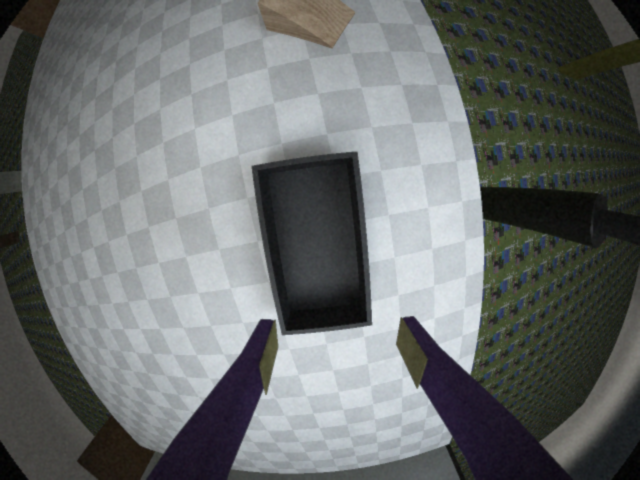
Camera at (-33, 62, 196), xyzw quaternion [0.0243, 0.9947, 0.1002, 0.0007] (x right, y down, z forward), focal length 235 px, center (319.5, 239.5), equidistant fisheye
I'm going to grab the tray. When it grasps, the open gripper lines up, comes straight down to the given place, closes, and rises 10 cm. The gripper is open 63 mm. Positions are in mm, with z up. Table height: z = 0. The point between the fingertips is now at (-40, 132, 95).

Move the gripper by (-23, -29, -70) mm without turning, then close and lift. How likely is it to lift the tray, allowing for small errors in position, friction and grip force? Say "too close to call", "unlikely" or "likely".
likely

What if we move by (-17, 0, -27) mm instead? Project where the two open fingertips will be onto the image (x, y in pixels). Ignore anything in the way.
(311, 308) and (410, 305)

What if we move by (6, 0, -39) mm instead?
(277, 301) and (372, 300)

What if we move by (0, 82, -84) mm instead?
(301, 353) and (365, 352)

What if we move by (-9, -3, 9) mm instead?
(291, 339) and (420, 333)
